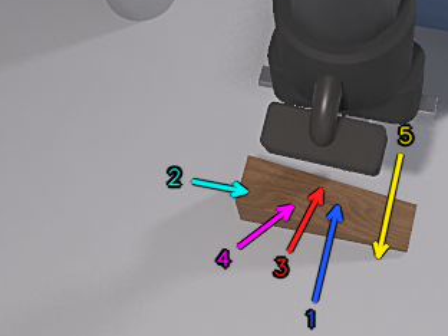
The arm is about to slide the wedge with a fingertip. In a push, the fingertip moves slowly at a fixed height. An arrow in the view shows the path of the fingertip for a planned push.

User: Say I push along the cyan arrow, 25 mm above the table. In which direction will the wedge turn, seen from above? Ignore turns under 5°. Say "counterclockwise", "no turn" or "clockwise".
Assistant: no turn
